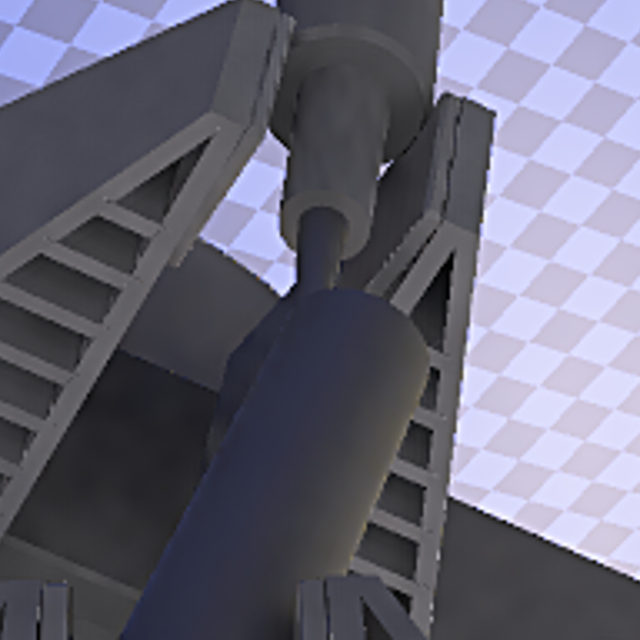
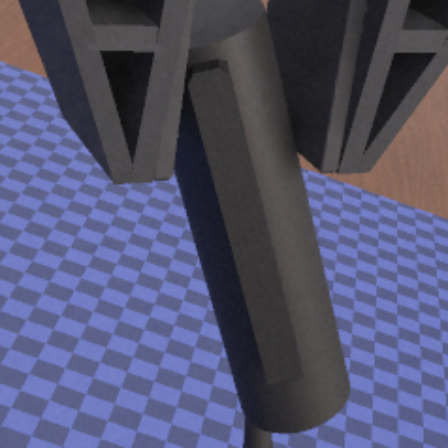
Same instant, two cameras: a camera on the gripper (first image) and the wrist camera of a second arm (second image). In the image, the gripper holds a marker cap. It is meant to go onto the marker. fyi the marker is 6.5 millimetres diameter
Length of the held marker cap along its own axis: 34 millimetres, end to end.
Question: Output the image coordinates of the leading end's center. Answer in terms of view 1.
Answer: [358, 346]

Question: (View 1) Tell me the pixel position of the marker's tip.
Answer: [308, 320]

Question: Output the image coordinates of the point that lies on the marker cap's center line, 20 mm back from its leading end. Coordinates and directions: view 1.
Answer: [241, 593]

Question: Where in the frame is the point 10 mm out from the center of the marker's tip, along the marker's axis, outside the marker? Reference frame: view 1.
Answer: [288, 441]

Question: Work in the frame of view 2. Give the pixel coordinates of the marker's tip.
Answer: [257, 413]

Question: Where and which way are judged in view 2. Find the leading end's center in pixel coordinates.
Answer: [296, 397]

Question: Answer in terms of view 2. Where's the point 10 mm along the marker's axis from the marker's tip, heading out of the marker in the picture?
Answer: [256, 307]

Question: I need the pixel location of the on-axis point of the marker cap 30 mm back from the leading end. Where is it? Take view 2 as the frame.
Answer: [212, 68]

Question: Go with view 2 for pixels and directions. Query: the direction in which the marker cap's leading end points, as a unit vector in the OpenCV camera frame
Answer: [0.21, 0.87, 0.45]

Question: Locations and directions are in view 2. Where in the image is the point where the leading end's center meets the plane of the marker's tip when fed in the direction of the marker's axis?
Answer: [296, 407]

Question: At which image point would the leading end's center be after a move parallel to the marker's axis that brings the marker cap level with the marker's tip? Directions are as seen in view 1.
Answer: [359, 334]

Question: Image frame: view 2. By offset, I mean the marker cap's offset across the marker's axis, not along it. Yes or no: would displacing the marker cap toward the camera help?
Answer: Yes

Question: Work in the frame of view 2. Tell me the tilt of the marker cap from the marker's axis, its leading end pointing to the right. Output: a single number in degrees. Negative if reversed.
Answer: +11.6

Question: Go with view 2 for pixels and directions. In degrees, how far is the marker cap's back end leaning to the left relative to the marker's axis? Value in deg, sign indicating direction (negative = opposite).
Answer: +11.6

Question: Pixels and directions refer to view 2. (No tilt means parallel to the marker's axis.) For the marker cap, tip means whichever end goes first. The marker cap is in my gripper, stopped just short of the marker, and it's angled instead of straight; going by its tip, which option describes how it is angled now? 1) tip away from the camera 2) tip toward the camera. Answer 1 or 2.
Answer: 1

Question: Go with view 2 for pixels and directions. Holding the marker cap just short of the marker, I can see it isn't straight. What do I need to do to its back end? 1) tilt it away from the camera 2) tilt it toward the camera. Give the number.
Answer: 1

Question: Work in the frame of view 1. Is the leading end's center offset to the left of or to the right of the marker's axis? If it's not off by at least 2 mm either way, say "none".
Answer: right

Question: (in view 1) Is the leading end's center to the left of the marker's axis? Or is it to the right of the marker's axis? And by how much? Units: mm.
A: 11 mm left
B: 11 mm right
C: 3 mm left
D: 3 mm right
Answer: D
